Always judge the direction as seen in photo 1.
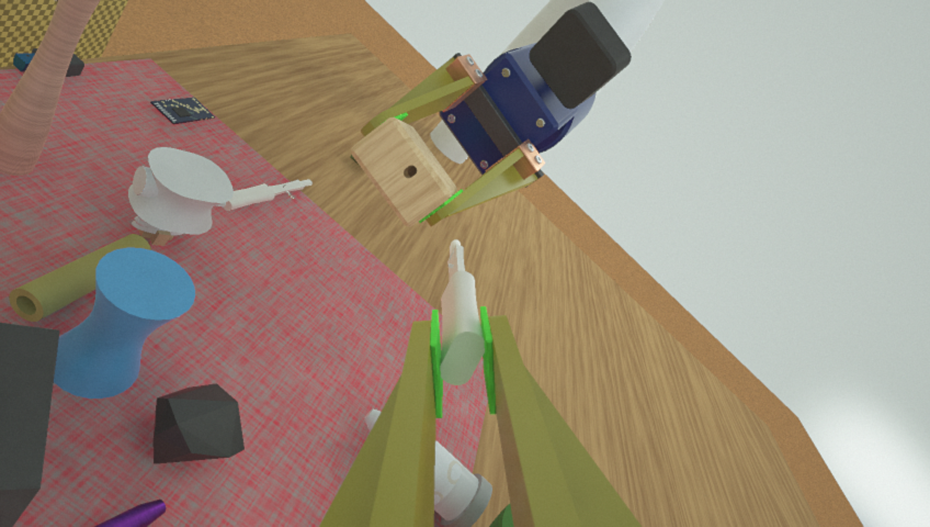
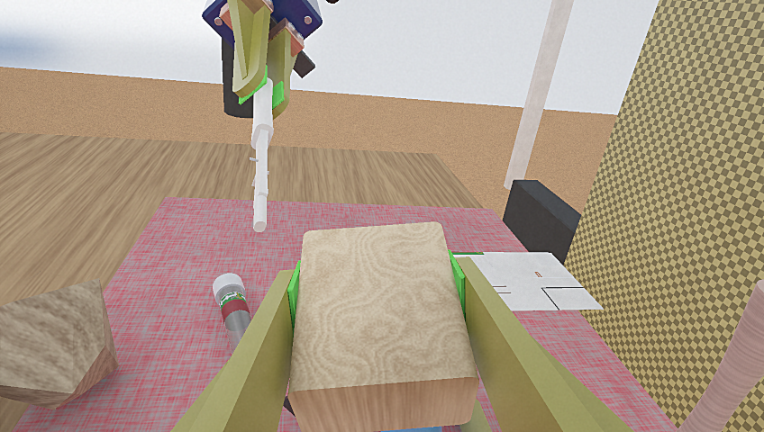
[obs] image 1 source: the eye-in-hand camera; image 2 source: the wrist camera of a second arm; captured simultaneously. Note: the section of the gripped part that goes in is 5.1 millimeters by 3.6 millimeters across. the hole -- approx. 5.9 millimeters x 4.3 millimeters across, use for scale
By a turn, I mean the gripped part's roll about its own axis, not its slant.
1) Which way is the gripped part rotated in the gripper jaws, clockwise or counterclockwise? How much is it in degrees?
clockwise, 29°
